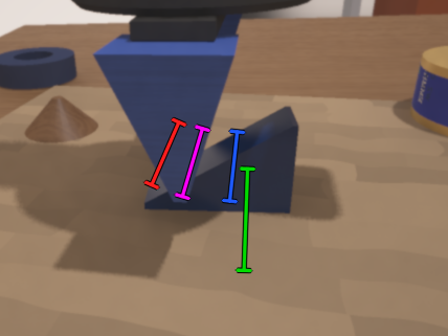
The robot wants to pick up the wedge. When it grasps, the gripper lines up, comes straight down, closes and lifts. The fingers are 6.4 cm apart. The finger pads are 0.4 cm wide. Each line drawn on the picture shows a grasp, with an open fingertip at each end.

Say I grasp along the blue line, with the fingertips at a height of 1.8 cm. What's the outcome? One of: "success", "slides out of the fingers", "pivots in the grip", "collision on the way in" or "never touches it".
success
